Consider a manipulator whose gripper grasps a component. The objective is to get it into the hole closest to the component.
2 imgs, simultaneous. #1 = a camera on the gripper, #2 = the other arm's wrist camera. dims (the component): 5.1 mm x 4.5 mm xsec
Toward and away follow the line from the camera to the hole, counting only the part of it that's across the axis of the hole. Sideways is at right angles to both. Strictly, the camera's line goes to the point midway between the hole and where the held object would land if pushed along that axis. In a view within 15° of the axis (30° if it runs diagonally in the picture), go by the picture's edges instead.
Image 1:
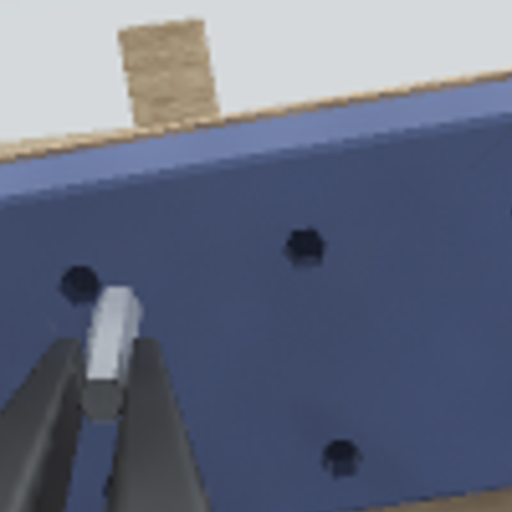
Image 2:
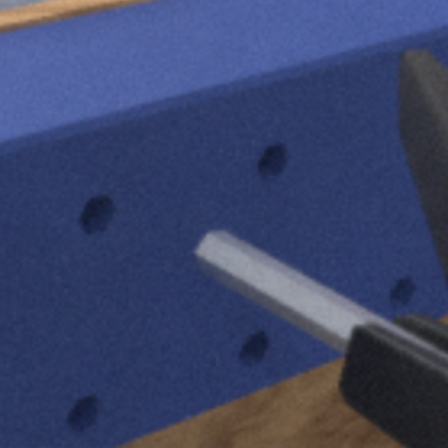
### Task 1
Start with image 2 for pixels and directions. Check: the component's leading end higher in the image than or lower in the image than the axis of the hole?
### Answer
Higher
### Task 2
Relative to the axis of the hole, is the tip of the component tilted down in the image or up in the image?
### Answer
Down
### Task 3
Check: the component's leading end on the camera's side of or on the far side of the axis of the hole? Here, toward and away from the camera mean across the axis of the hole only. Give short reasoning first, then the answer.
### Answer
Image 2: tip at (209, 249), hole at (97, 214)
Image 1: tip at (118, 306), hole at (80, 285)
Let g be the gap along the axis, d the offset away from image 2's camera, and s the offset downward in image 2
s ≈ -3.7 mm
In image 2 it looks 12.7 mm out along the axis: 0.72 g + 0.7 d + 0.01 s = 12.7
In image 1 it looks 4.9 mm across the axis (right is positive): 1.0 d = 4.9
Solving: g = 12.9 mm, d = 4.9 mm
=> Far side
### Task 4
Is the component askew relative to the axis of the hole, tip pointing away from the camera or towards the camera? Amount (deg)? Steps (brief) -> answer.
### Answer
If it were straight, the component would be seen about 49° from end-on
It's seen about 52° from end-on
Its back end leans 52 - 49 = 3° away from the camera, so its tip points towards the camera
=> Towards, 3°
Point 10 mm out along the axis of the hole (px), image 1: (68, 306)
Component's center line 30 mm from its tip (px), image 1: (104, 381)
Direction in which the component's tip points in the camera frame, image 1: [0.00, -0.22, 0.97]
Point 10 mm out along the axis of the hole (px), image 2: (150, 250)
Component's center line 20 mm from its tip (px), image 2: (339, 322)
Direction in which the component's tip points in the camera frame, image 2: [-0.69, -0.30, 0.66]
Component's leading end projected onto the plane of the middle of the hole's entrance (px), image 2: (138, 204)
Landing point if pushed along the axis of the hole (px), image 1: (130, 279)
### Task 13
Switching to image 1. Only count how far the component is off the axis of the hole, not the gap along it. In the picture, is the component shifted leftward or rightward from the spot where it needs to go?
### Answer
It's shifted rightward.
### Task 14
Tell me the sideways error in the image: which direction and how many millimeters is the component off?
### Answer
Right, 5.1 mm
